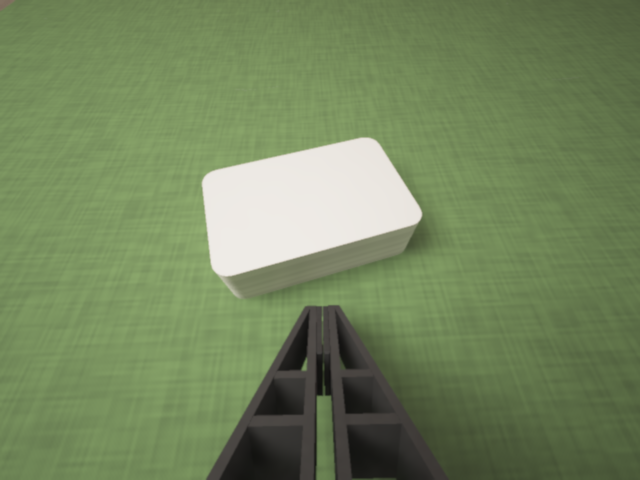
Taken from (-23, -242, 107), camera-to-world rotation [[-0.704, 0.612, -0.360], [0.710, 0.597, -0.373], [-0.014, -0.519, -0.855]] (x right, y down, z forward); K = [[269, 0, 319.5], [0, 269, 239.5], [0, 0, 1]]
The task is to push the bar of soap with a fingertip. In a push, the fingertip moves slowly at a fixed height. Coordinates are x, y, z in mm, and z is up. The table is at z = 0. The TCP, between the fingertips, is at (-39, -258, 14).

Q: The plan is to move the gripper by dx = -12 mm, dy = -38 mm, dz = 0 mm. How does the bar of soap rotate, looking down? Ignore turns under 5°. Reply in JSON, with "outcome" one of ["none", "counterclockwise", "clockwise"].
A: {"outcome": "clockwise"}

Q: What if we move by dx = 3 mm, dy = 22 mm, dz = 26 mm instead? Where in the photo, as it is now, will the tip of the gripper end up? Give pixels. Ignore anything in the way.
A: (382, 373)

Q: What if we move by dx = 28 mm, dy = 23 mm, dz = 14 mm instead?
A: (310, 470)

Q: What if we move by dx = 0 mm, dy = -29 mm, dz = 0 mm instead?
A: (267, 269)

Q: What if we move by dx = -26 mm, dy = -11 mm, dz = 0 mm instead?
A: (349, 255)
